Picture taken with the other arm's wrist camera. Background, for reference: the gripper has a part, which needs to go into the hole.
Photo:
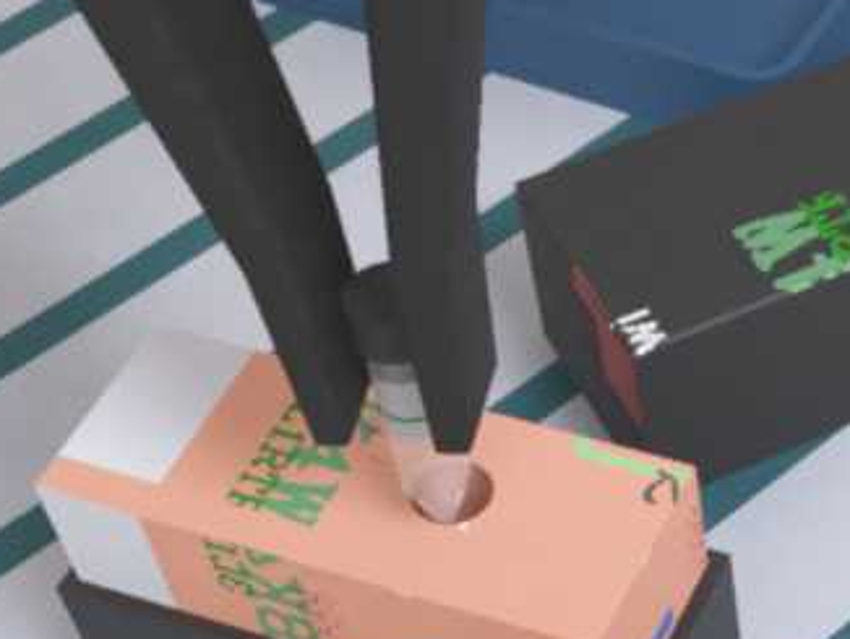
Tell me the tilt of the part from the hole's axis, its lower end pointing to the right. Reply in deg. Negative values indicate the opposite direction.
0
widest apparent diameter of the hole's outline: 85 px
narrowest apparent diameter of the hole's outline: 63 px
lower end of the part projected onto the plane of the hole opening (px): (447, 517)
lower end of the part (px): (446, 516)
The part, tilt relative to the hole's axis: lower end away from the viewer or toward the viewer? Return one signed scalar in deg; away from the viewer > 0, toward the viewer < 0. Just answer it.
0
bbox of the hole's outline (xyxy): [410, 460, 494, 524]
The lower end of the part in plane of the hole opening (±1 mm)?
yes
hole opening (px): (452, 492)
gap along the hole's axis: 0 mm
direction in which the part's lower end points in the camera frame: [0.04, 0.61, 0.79]
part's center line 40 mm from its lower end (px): (387, 295)
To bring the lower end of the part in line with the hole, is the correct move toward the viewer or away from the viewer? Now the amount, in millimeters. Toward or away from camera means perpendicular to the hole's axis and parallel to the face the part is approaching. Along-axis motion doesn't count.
away, 4 mm
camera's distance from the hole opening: 30.5 cm
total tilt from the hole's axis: 0 degrees
